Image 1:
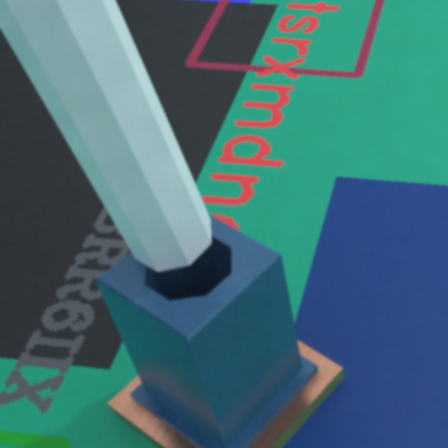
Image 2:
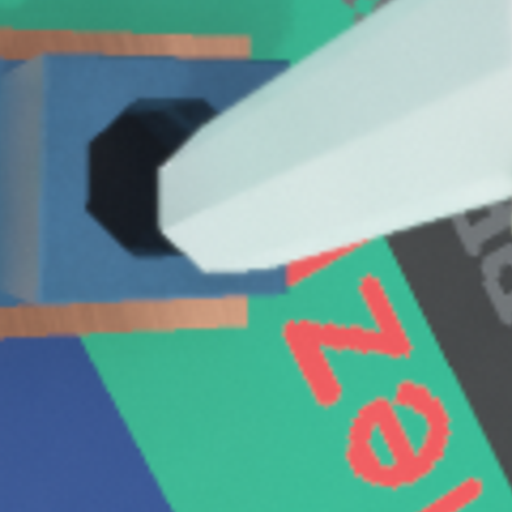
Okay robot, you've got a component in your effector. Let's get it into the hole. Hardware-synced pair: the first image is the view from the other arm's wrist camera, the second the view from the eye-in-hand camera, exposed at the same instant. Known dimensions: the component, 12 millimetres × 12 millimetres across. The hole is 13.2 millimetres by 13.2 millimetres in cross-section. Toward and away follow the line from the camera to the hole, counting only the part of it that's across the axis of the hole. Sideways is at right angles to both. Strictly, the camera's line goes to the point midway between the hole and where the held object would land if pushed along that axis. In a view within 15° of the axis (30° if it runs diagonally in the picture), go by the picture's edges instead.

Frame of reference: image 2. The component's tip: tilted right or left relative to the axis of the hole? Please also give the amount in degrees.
0 degrees
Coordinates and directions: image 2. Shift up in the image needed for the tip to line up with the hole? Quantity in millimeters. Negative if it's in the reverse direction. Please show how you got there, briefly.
Tip at (230, 199), hole at (169, 177)
Gap along the axis ≈ 0.8 mm
Pushed straight in, it lands at (228, 199)
Its miss has a component of 22.3 px down in the image
Scale that way ≈ 11.94 px/mm
Offset = 22.3 / 11.94 = 1.9 mm
=> +1.9
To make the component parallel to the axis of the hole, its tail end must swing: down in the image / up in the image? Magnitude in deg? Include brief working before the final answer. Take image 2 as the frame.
Tip at (230, 199)
50 mm back along its center line: (447, 98)
If it were straight, that would be at (447, 199)
The difference has a component of 101.3 px up in the image
At about 17.55 px/mm, that's 101.3 / 17.55 = 5.8 mm
Its tail end leans asin(5.8 / 50) = 7° that way, so its tip points down in the image
=> Down, 7 degrees
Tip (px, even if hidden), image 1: (175, 241)
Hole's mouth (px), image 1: (188, 265)
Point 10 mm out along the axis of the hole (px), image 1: (174, 221)
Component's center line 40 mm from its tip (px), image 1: (73, 41)
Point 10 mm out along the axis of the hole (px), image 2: (196, 175)
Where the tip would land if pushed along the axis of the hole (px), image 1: (176, 244)
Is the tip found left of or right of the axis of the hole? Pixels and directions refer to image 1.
Left
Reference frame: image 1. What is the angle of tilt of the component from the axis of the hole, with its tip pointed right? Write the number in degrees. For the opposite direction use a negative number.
+6
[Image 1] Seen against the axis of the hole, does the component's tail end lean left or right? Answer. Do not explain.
Left
